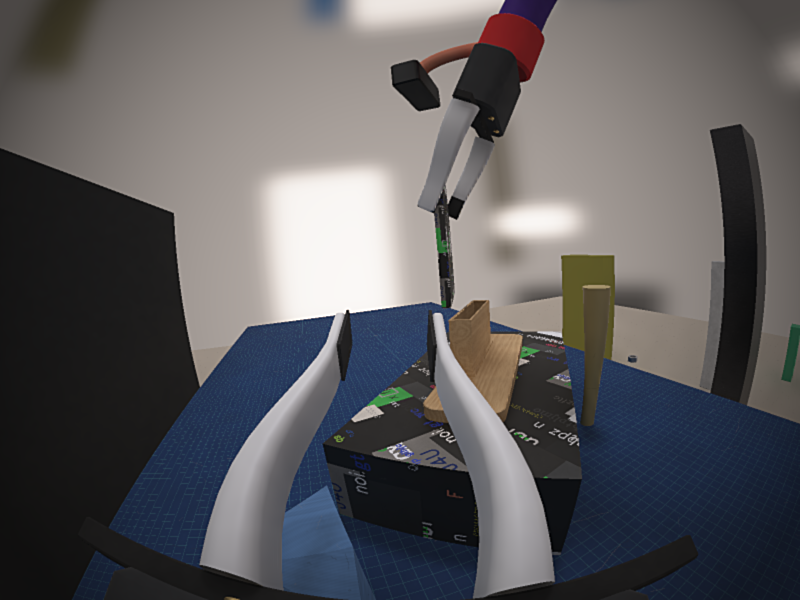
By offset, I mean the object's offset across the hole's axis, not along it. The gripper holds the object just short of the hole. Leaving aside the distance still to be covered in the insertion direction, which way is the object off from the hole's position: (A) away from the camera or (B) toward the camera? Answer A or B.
A
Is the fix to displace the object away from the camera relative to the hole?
No
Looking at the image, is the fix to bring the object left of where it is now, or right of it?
The fix is to bring it right.
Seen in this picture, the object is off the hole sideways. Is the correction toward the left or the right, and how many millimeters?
Toward the right, 19 mm
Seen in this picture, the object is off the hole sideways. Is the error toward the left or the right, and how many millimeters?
Toward the left, 19 mm
